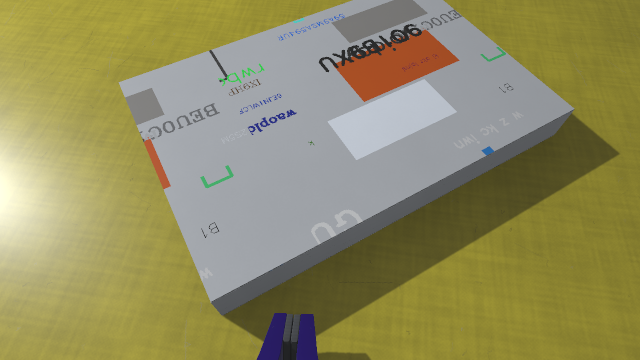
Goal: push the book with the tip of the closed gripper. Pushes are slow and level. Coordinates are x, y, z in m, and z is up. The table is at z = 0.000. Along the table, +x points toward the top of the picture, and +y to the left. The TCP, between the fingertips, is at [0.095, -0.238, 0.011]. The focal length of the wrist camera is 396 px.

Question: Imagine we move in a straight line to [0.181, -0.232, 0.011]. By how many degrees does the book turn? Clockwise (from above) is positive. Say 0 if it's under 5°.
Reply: 24

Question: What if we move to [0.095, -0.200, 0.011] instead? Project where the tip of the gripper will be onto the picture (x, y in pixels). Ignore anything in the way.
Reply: [191, 326]
